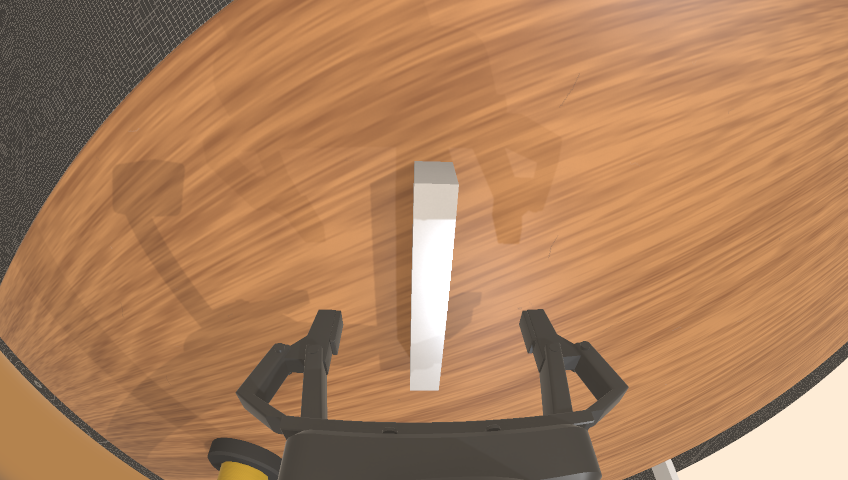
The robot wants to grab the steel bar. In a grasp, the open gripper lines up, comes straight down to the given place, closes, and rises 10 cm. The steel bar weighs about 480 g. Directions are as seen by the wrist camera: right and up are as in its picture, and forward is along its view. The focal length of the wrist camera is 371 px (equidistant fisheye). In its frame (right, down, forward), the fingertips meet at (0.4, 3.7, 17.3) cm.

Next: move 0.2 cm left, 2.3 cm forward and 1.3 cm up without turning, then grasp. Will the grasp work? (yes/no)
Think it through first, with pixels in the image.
Open fingertips: (346, 284) and (506, 284)
Their height above the table: 0.6 cm
Way in: clear.
The fingers overlap it by 2.0 cm from their tips.
Width at the pads: 1.7 cm
Once gripped, the pads press on it head-on.
Weight: about 480 g
Center of mass: (428, 294), 0.1 cm horizontally from the middle of where it's gripped
The pads can hold that.
Answer: yes

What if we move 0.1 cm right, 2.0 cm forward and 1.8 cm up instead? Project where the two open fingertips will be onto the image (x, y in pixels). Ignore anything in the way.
(352, 275) and (514, 275)

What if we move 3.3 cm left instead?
(278, 314) and (453, 318)

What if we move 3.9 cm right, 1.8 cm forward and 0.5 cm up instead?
(423, 301) and (578, 297)

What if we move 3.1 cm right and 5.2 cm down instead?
(408, 417) and (569, 407)

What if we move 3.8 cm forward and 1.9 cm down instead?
(357, 335) and (503, 335)

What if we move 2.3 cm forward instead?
(351, 308) and (509, 308)

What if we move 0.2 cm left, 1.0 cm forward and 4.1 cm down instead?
(346, 388) and (508, 387)
